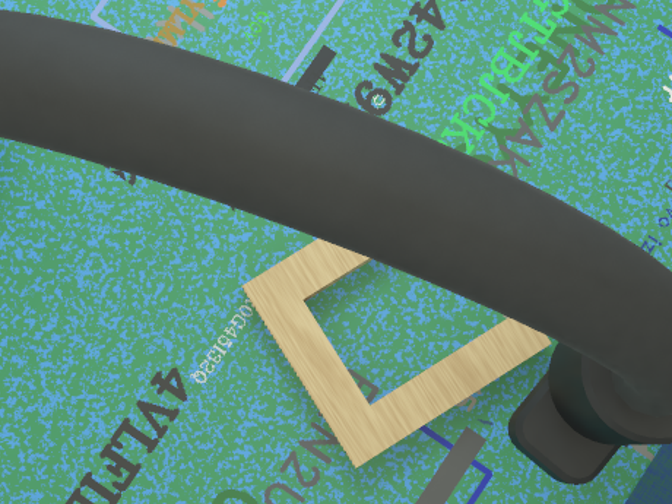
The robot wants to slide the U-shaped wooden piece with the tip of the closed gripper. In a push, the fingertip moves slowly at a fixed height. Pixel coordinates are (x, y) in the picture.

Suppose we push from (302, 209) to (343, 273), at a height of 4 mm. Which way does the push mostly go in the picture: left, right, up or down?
down

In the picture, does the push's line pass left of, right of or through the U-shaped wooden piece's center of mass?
Through it

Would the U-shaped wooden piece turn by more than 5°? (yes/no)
no
